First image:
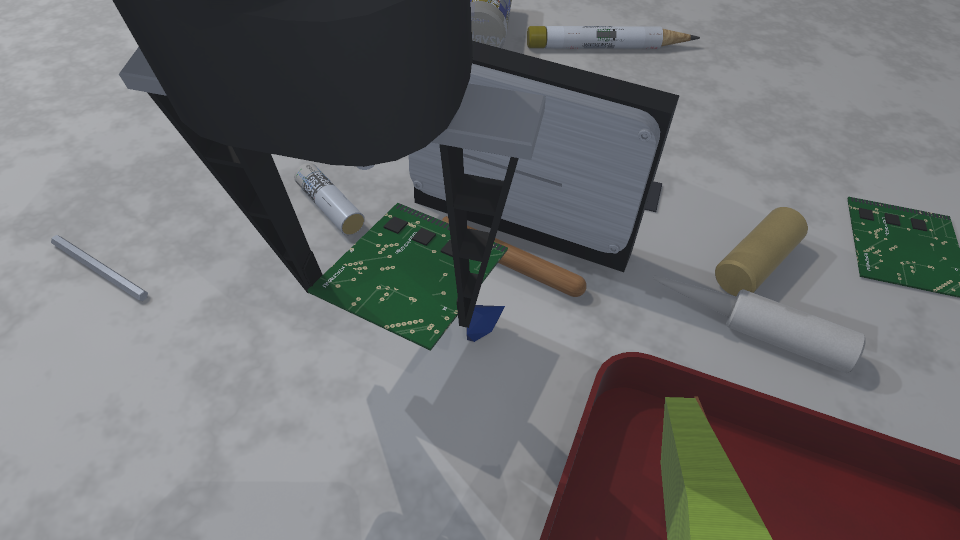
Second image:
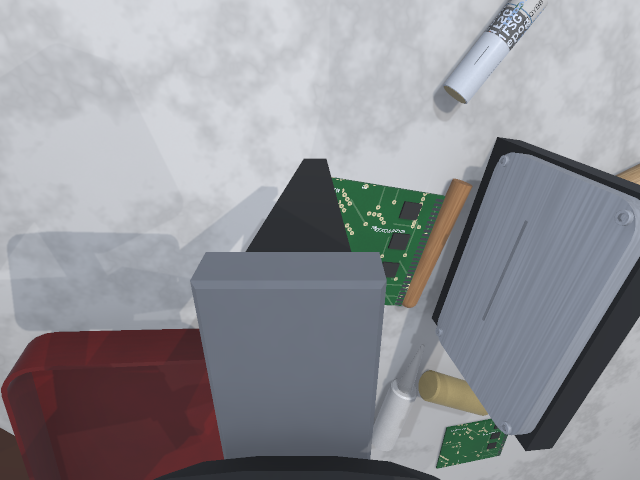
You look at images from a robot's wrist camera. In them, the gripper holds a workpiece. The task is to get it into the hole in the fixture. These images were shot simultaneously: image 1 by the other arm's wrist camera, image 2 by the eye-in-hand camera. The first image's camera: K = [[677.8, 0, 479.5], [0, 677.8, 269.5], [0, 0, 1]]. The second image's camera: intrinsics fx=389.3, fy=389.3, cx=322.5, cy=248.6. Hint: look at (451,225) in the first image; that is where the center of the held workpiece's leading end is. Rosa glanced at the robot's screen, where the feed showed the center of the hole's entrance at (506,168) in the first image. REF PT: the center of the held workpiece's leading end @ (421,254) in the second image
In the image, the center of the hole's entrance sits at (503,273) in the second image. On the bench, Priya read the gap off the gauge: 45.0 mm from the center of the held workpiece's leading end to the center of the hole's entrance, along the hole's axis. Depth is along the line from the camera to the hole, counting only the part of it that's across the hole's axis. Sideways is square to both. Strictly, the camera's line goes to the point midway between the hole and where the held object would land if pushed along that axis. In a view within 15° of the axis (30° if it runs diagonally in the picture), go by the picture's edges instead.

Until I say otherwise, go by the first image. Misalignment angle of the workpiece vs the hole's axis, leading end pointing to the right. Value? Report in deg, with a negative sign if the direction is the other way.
6
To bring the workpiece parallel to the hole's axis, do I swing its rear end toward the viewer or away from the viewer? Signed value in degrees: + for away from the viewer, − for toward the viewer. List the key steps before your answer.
If it were straight, the workpiece would be seen about 49° from end-on
It's seen about 48° from end-on
Its rear end leans 49 - 48 = 1° toward the viewer, so its leading end points away from the viewer
Answer: 1
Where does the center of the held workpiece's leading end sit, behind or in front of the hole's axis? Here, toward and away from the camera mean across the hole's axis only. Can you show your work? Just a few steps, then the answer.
The first image: leading end at (451,225), hole at (506,168)
The second image: leading end at (421,254), hole at (503,273)
Let g be the gap along the axis, d the offset away from the first image's camera, and s the offset to the right in the first image
s ≈ -6.5 mm
In the first image it looks 33.6 mm out along the axis: 0.68 g + 0.74 d + 0.01 s = 33.6
In the second image it looks -7.4 mm across the axis (down is positive): -0.8 d + 0.6 s = -7.4
Solving: g = 44.7 mm, d = 4.4 mm
Answer: behind
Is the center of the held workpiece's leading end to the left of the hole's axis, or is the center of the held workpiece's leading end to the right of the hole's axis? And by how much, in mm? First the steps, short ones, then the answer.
Leading end at (451,225), hole at (506,168)
Gap along the axis ≈ 45.0 mm
Pushed straight in, it lands at (491,166)
Its miss has a component of 13.6 px to the left
Scale that way ≈ 2.11 px/mm
Offset = 13.6 / 2.11 = 6.4 mm
Answer: 6.4 mm left
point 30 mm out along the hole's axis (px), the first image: (481,206)
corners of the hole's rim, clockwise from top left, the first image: (454,150), (561,183), (560,186), (454,153)
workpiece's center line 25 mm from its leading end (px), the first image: (421,259)
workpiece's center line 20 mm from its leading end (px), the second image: (381,250)
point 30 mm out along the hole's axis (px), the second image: (447,271)
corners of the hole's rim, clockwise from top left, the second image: (524,220), (527,222), (484,320), (482,318)
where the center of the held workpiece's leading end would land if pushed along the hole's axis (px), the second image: (507,258)
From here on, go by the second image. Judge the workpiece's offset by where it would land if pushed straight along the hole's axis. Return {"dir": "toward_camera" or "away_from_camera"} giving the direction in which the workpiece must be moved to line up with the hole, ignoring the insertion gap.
{"dir": "away_from_camera"}
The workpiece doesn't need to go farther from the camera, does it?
Yes, it does.
